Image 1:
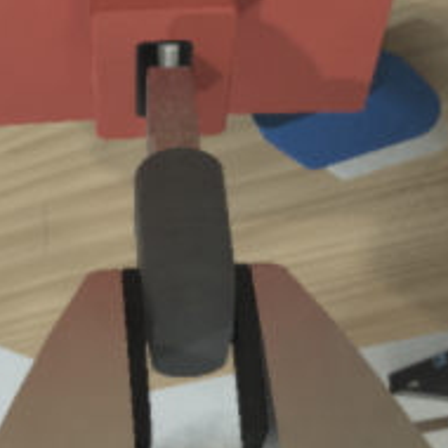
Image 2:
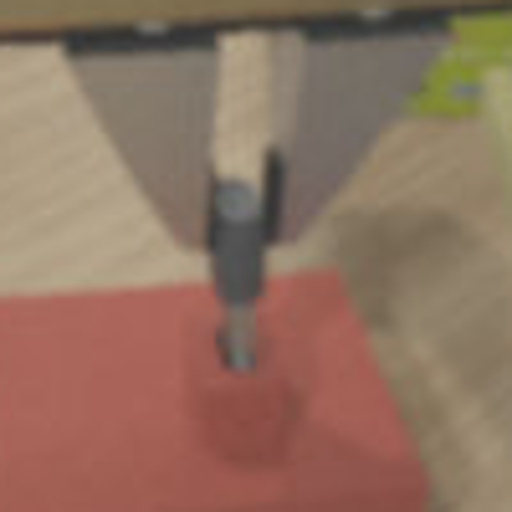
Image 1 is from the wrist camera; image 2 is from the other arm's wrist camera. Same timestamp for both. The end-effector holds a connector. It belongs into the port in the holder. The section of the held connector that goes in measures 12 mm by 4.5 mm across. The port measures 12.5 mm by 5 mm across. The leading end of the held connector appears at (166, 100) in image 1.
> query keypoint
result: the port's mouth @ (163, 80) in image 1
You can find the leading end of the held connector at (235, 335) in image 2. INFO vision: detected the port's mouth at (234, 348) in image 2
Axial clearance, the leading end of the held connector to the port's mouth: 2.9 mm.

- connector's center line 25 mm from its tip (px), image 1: (187, 304)
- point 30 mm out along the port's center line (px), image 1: (189, 326)
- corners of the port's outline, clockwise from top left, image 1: (140, 44), (188, 42), (184, 112), (140, 114)
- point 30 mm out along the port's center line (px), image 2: (237, 212)
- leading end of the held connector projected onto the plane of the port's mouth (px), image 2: (235, 348)
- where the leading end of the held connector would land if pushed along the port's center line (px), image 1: (164, 79)
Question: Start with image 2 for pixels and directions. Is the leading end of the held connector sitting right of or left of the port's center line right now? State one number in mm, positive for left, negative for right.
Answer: 0
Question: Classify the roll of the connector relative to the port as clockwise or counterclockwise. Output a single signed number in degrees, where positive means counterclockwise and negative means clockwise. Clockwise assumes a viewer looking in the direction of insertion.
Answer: -0.4
